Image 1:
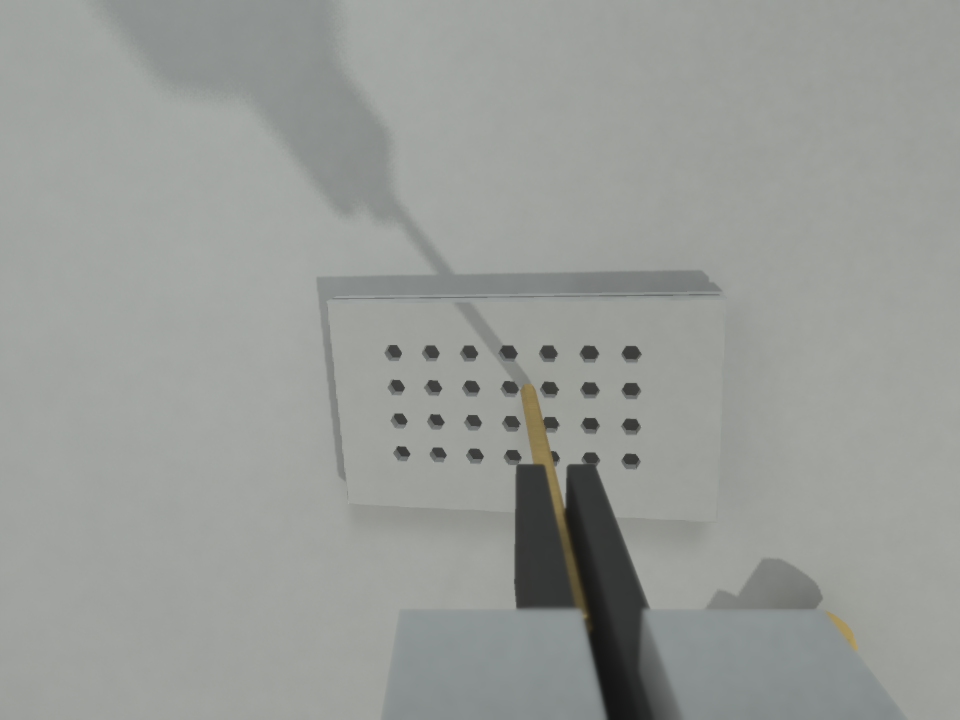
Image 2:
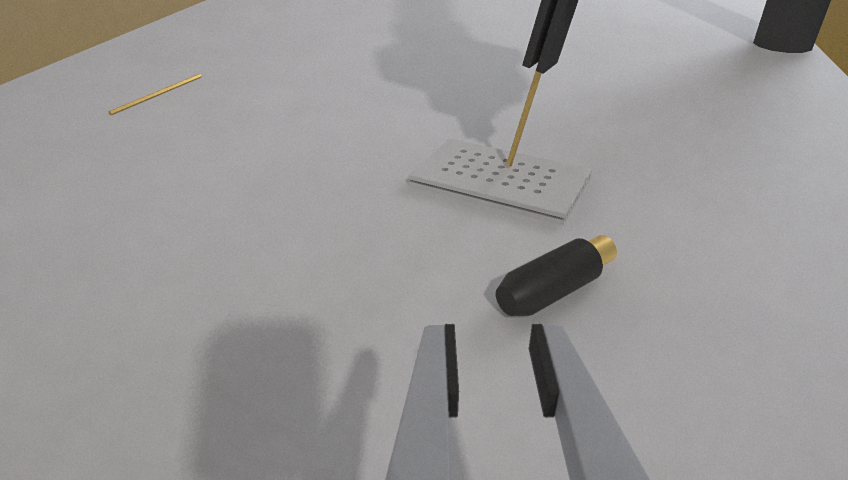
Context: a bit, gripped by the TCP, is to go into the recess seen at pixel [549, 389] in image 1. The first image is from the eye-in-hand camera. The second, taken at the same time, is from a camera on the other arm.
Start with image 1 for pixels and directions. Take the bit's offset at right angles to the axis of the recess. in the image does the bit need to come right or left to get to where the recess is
right
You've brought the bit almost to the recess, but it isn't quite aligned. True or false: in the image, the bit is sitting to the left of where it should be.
True
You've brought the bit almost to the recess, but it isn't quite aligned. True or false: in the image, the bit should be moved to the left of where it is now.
False
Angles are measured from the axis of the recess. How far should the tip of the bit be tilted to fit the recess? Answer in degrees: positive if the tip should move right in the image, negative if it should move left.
+11°
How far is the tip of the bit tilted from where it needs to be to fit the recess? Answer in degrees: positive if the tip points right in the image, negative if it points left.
-11°
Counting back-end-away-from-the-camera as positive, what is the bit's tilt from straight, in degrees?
-5 degrees
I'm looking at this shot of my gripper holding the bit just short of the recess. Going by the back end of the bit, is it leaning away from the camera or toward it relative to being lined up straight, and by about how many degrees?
Toward the camera, 5°
